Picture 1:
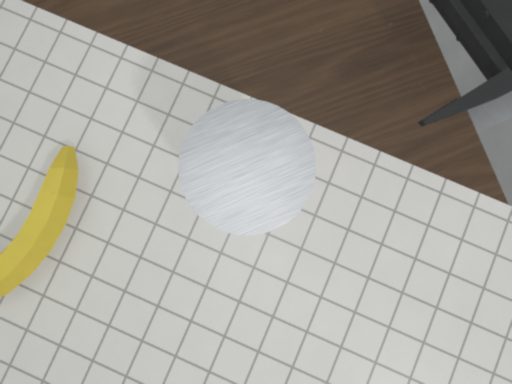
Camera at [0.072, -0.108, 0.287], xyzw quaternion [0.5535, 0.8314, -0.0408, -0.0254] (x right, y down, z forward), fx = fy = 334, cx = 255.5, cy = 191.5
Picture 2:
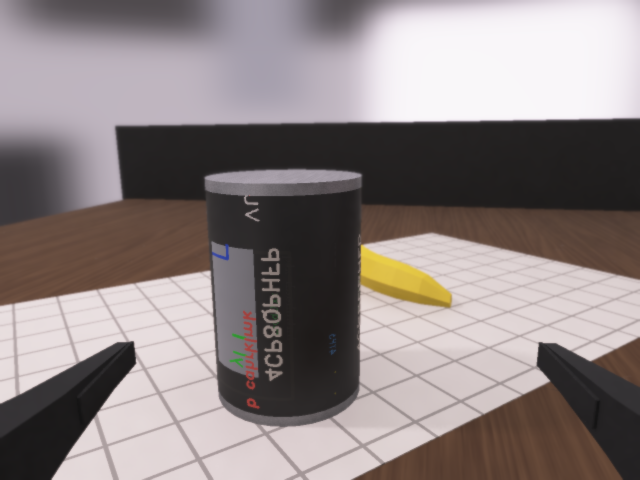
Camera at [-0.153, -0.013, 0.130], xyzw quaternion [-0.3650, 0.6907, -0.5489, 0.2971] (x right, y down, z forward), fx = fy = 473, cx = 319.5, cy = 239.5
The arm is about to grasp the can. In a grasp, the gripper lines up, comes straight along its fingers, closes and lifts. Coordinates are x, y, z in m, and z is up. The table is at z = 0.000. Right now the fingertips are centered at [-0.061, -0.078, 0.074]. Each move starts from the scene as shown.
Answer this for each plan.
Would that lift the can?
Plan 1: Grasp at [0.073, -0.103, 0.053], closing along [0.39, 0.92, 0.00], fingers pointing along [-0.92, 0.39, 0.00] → No
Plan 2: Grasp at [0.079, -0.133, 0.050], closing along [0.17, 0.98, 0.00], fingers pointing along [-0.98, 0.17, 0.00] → No
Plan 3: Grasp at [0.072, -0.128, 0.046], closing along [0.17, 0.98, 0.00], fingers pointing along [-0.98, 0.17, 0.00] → No
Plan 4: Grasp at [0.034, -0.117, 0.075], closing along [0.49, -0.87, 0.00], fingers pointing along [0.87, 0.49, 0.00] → Yes
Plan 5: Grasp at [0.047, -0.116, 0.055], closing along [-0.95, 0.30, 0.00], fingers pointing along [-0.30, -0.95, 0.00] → Yes
